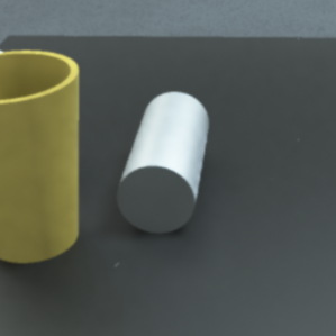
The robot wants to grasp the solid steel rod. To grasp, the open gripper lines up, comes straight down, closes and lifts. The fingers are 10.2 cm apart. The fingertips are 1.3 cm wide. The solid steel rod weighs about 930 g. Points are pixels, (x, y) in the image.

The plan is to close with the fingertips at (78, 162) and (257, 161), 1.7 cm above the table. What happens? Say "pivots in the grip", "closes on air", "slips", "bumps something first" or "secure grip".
secure grip
